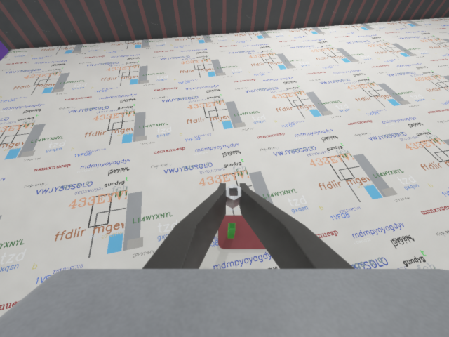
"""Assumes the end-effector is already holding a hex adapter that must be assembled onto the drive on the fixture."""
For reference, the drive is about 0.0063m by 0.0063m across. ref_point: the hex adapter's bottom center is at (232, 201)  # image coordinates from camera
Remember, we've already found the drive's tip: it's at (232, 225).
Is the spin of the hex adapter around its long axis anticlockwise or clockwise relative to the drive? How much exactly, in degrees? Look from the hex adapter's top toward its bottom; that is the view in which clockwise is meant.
2° anticlockwise

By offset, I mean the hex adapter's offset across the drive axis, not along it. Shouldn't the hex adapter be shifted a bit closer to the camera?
Yes

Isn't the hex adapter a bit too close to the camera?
No

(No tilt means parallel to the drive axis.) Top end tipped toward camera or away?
toward

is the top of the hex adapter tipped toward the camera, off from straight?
yes
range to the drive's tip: 18.0 cm
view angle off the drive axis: 18°
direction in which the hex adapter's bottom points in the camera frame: [0.00, 0.41, 0.91]
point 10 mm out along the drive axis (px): (232, 222)

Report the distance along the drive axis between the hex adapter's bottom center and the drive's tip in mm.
Can't tell exactly from this far: probably 0 to 6 mm. A closer look would settle it.
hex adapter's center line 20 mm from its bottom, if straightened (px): (233, 191)
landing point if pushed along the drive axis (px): (232, 202)
